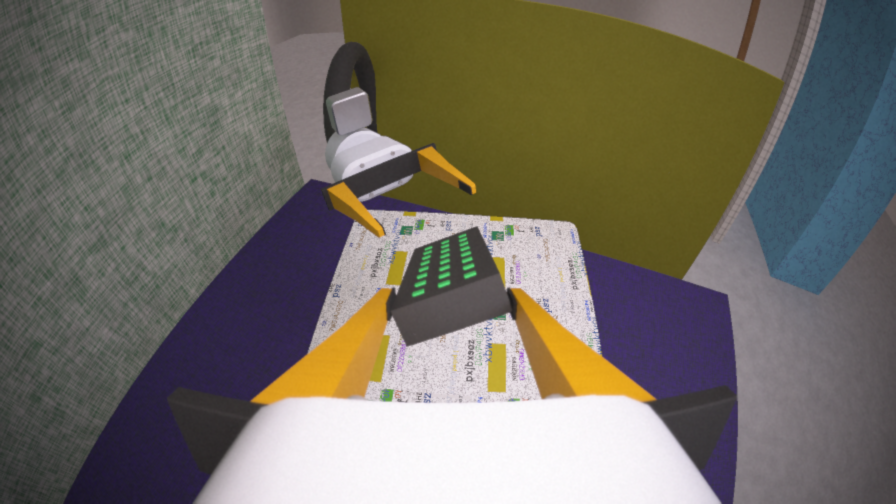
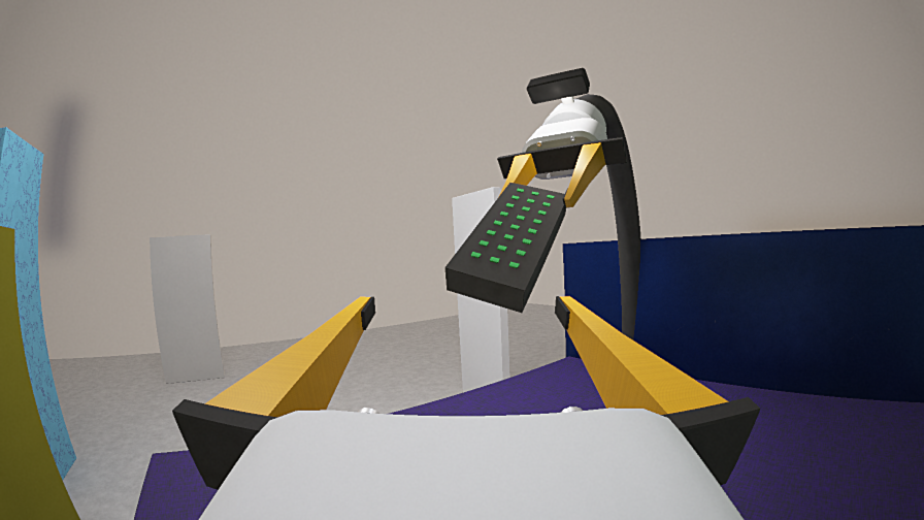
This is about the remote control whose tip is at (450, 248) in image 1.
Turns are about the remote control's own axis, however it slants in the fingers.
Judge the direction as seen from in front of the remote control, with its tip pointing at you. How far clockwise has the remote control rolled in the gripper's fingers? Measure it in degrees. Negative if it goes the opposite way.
20
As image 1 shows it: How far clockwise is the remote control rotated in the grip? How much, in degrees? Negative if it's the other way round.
-20
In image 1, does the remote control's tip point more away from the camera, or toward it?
Away
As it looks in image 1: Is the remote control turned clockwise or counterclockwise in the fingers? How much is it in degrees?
Counterclockwise, 20 deg
